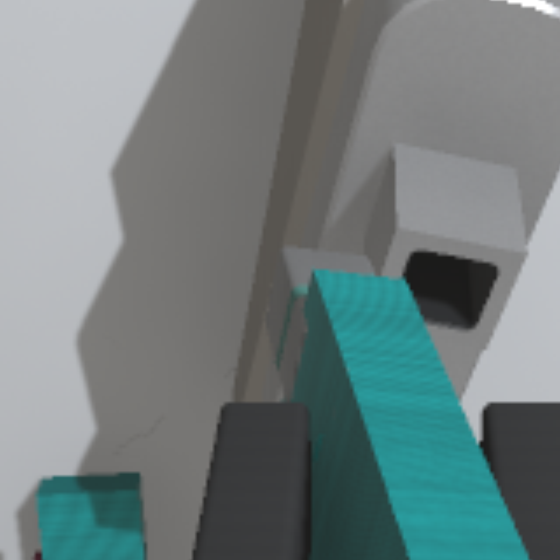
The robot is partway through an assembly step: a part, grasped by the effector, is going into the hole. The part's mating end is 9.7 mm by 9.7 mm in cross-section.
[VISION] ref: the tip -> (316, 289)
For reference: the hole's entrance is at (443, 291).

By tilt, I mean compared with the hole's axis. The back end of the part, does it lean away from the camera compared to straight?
No
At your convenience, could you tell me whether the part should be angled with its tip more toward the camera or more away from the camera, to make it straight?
Toward
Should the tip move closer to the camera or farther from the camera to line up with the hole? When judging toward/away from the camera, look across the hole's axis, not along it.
Farther
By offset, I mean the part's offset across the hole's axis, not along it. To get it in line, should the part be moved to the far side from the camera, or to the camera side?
To the far side from the camera, 10.2 mm.
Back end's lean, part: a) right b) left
a
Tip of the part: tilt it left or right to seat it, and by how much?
Right by 11°
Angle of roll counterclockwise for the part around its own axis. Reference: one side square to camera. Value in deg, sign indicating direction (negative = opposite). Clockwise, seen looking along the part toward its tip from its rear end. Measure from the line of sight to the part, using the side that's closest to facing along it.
-28
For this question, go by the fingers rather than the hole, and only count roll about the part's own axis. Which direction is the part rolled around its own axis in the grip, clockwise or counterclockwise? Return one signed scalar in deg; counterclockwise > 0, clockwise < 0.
-14
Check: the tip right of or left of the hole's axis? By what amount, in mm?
14.1 mm left
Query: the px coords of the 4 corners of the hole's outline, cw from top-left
(413, 250), (498, 267), (472, 330), (391, 315)
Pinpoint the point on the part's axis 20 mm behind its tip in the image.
(351, 397)
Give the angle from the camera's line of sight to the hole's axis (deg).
41
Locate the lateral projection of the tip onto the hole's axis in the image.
(448, 357)
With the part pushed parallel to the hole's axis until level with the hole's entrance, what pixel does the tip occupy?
(318, 223)
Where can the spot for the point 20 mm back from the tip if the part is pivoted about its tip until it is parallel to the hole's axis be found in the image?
(311, 429)
